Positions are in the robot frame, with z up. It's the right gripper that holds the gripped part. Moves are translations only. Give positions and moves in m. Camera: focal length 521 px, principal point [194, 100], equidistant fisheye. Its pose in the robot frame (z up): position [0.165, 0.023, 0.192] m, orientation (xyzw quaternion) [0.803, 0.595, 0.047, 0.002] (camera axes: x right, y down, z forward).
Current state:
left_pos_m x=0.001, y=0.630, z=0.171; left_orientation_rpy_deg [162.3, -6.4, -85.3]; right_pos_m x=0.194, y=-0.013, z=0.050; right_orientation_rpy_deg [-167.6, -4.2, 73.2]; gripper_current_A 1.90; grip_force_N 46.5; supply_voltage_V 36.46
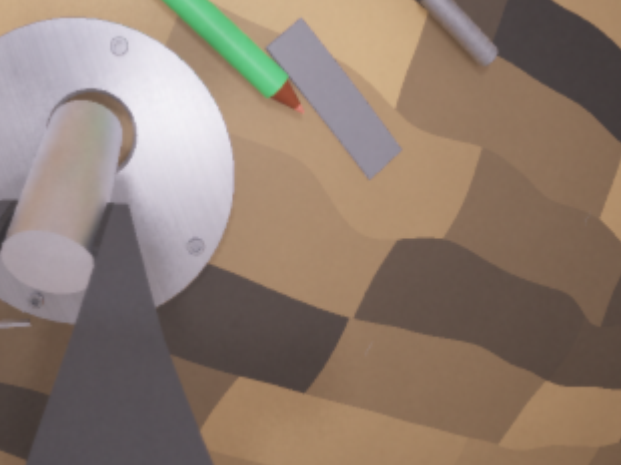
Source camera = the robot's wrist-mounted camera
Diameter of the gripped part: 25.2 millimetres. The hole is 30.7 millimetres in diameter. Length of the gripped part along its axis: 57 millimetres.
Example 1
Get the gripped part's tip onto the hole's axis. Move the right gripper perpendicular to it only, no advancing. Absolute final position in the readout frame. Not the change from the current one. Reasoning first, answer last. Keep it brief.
Now at x=0.194, y=-0.013, z=0.050
Move by x=0.003, y=-0.001, z=0.000
x: 0.194 + 0.003 = 0.197
y: -0.013 - 0.001 = -0.014
z: 0.050 + 0.000 = 0.050
=> x=0.197, y=-0.014, z=0.050
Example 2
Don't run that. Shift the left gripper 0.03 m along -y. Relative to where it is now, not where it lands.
x=0.000, y=-0.030, z=0.000
